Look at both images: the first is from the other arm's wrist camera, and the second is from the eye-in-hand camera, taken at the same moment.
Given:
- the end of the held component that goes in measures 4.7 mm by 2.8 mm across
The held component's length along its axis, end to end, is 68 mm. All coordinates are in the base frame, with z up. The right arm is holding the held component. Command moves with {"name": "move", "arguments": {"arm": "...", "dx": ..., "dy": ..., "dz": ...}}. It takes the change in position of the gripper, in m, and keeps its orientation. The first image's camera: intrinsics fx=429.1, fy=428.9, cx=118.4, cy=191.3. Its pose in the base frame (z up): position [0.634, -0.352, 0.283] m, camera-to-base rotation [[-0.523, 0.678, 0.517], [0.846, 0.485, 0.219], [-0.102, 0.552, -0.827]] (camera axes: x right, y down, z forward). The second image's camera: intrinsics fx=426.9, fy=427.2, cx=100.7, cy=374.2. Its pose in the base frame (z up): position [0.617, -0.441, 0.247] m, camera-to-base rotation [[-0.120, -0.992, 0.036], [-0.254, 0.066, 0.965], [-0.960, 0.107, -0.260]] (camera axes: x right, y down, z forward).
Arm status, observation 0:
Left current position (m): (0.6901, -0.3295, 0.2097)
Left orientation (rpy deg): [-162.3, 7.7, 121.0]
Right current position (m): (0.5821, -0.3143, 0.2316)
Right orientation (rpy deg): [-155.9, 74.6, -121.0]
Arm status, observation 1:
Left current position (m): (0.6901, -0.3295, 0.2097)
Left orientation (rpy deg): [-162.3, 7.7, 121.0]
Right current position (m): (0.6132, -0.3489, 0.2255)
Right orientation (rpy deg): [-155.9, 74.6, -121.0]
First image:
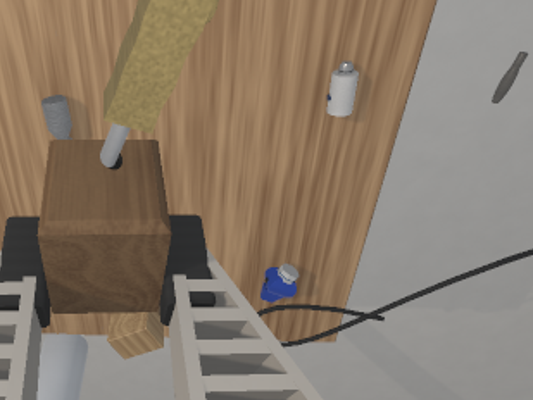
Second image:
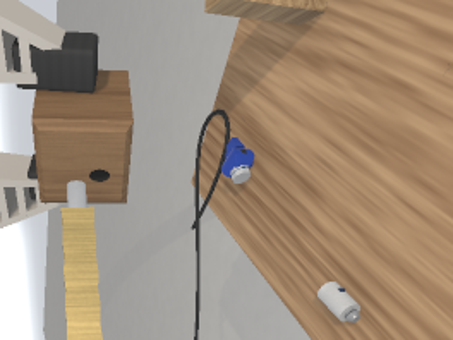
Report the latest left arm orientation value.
[-162.3, 7.7, 121.0]
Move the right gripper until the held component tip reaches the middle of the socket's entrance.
{"name": "move", "arguments": {"arm": "right", "dx": 0.0036, "dy": 0.0025, "dz": -0.0072}}
